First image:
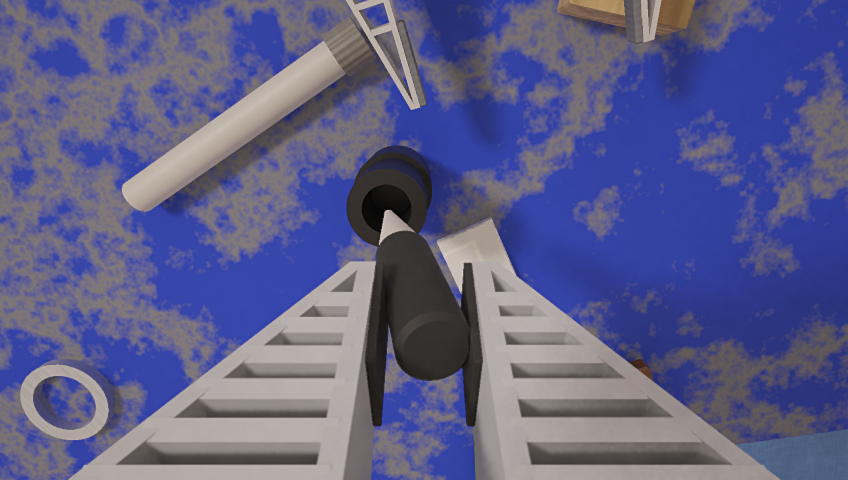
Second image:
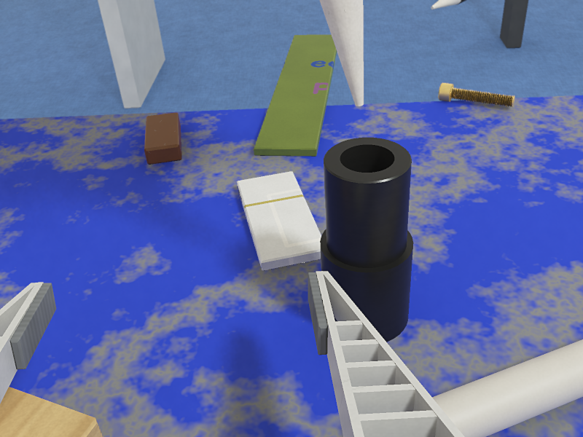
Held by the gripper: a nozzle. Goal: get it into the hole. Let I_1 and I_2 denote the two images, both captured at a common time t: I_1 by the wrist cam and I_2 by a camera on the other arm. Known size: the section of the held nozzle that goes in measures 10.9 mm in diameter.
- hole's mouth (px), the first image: (386, 209)
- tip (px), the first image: (388, 213)
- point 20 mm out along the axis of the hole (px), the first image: (381, 225)
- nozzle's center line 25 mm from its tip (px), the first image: (400, 248)
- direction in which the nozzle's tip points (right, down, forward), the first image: [-0.17, -0.35, 0.92]
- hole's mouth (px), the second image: (367, 158)
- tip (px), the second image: (359, 104)
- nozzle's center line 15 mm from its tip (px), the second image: (350, 48)
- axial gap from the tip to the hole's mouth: 17.6 mm
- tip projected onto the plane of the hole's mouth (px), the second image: (359, 162)
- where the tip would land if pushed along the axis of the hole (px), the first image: (392, 201)
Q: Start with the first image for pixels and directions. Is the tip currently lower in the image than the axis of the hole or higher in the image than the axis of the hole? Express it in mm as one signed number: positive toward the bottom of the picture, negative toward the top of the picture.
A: -2.6
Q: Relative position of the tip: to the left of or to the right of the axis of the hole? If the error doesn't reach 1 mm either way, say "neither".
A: right
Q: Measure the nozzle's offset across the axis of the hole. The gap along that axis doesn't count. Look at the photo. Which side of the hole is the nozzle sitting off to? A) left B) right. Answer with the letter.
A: B
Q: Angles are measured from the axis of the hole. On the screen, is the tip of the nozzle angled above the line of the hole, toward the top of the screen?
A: Yes
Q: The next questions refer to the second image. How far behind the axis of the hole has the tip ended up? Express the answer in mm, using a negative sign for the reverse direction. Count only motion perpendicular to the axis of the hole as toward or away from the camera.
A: -2.4
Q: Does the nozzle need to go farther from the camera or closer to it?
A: Farther from the camera, by 2.4 mm.
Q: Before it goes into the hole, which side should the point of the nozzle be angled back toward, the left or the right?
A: It should be angled back toward the left.
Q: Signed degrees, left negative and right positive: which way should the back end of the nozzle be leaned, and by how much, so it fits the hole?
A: +9°
